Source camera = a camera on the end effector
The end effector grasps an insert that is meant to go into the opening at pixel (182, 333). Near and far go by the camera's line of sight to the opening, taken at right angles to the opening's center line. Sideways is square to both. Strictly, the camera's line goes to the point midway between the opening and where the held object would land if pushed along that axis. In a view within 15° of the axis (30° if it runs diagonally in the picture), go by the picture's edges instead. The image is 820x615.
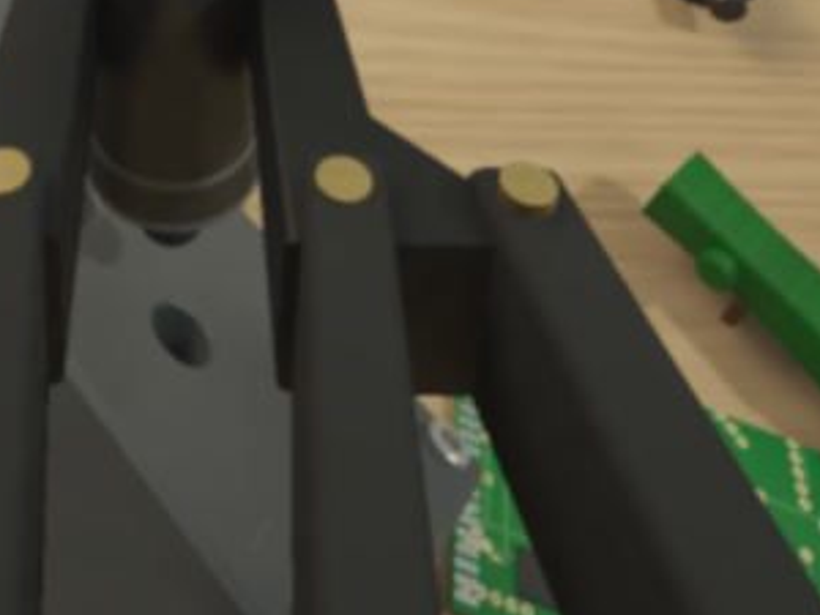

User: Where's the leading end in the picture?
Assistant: [171, 220]
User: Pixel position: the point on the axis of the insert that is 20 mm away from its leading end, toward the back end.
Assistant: [173, 99]
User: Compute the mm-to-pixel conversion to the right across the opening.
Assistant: 8.4
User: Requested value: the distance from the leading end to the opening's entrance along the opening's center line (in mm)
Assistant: 10.4
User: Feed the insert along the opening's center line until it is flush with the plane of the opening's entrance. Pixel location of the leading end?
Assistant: [132, 280]
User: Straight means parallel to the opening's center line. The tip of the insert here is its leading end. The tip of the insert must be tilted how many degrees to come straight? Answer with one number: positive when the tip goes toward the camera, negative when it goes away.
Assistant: +23°
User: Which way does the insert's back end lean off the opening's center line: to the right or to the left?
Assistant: left
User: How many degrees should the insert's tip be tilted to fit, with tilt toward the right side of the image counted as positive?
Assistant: -22°
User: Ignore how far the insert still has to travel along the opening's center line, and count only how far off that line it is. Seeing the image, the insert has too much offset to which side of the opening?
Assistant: The left
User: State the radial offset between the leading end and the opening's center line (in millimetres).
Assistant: 8.9
